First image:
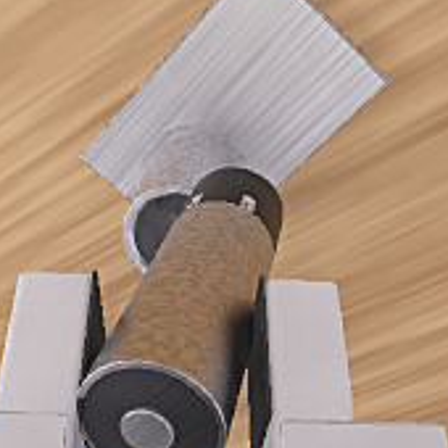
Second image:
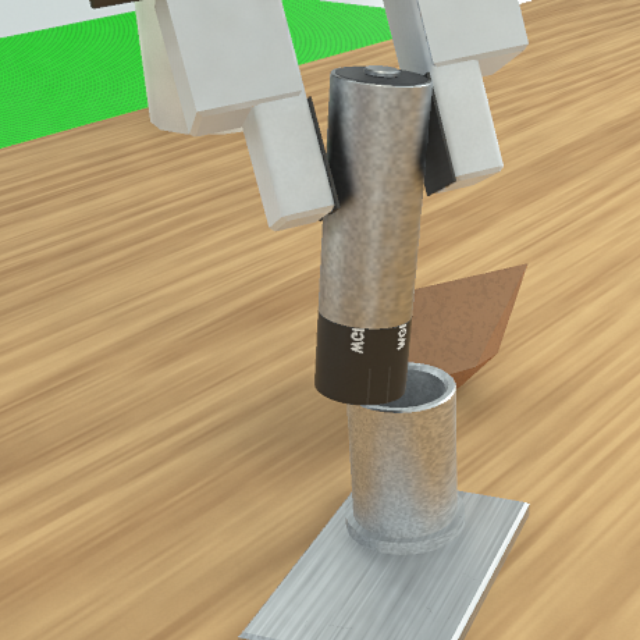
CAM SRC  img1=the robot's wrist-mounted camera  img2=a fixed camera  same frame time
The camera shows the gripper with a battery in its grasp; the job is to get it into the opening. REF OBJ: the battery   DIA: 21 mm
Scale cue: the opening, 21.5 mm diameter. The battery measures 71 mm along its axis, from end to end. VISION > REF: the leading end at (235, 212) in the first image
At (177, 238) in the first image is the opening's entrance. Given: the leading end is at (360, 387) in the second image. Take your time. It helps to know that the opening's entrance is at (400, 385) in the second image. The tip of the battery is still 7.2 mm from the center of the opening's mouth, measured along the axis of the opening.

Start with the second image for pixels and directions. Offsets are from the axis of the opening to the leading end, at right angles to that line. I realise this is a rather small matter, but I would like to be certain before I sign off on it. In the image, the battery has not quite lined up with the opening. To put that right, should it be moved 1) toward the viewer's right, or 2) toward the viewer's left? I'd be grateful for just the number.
1
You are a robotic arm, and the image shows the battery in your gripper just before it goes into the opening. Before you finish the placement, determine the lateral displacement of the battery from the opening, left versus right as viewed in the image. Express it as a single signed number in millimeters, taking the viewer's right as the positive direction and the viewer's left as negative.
-10 mm
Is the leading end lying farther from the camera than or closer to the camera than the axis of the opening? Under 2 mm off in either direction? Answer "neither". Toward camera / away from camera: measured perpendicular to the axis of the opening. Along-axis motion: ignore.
closer
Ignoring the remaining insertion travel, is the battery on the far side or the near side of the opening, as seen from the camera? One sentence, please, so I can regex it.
It is on the near side.
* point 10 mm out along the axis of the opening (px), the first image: (172, 257)
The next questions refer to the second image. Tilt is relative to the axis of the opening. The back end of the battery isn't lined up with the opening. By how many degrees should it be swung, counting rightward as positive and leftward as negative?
-6°
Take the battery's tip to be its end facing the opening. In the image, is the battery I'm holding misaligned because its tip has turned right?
No
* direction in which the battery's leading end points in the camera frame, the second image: [-0.09, 0.90, 0.43]
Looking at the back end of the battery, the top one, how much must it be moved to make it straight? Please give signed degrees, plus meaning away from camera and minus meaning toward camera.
-3°
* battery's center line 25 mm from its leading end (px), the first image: (213, 266)
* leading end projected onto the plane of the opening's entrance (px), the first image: (237, 199)
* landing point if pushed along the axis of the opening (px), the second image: (361, 415)
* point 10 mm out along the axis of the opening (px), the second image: (399, 348)
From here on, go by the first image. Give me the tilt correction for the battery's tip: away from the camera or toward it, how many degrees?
Away from the camera, 2°
